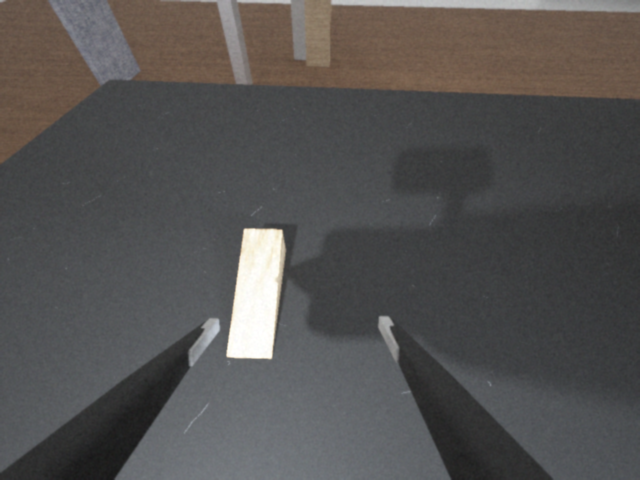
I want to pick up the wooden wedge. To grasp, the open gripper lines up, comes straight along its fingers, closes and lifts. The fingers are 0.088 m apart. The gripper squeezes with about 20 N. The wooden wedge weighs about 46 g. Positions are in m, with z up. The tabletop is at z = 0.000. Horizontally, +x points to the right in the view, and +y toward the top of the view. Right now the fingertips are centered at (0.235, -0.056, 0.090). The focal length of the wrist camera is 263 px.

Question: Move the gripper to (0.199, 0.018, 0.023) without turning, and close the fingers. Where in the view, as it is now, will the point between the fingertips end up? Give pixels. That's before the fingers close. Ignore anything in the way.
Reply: (268, 269)

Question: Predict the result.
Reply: It's held firmly, and lifts cleanly.
